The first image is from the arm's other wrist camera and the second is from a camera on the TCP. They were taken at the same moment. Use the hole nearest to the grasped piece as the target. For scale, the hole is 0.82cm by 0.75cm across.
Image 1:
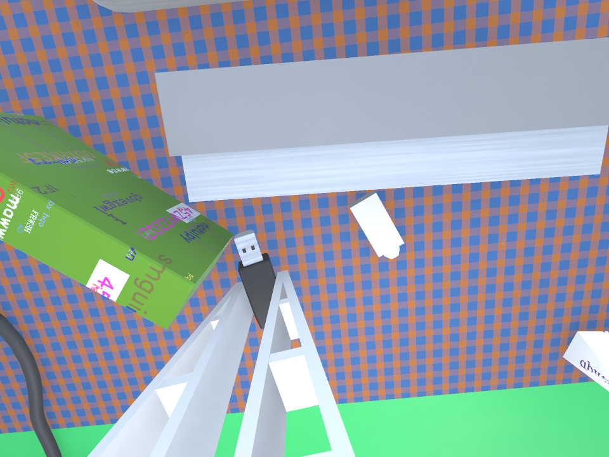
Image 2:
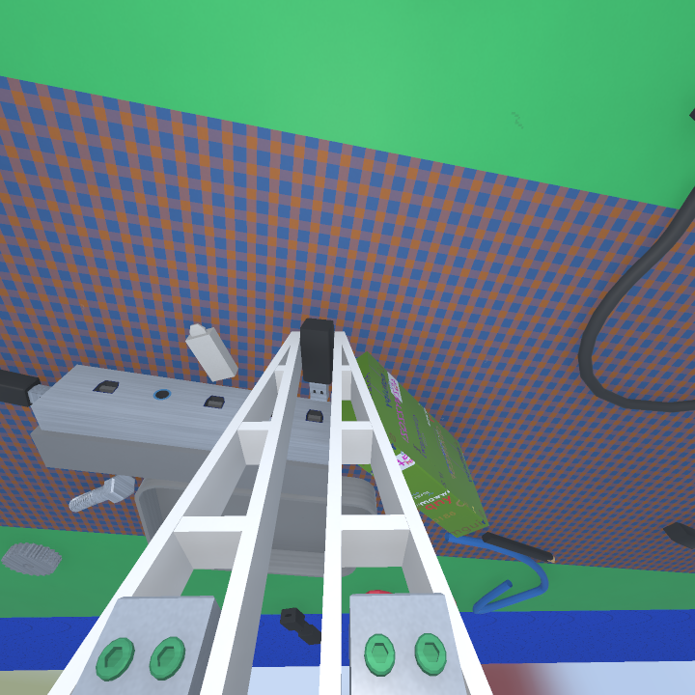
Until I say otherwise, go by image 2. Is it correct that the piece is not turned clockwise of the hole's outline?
No

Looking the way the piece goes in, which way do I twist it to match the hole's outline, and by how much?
Counterclockwise, 12°

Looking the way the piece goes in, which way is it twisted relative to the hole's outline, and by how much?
Clockwise, 12°

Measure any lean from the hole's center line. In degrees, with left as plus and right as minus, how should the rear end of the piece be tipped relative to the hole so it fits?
-12°

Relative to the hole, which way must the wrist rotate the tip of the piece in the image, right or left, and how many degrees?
Left, 12 degrees

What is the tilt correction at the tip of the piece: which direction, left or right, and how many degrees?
Left, 12°

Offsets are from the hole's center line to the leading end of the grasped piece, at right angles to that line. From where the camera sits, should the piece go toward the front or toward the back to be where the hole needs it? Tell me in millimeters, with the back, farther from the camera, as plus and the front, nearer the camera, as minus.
+2.3 mm

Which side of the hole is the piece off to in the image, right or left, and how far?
Right, 0.7 mm

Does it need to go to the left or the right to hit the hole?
left

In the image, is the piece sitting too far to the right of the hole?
Yes
